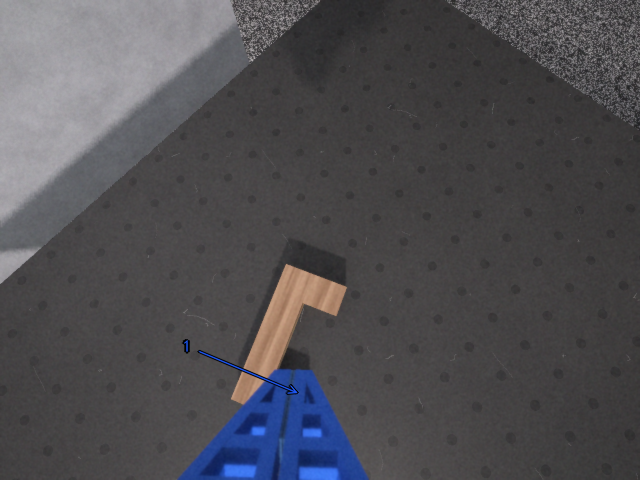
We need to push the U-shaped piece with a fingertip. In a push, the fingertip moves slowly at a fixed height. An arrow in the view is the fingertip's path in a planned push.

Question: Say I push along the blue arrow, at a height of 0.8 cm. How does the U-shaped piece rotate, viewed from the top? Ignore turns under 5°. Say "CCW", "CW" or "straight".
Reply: CCW
